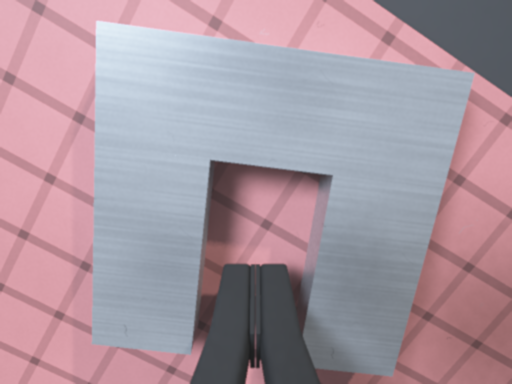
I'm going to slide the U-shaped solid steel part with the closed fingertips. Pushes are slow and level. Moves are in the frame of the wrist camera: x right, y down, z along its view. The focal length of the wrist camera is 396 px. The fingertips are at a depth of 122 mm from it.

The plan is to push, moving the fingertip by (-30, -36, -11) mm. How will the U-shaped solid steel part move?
It slides, and turns clockwise by about 30° (seen from above).

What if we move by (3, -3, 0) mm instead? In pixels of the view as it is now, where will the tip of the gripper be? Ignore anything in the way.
(266, 272)

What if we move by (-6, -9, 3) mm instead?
(236, 251)
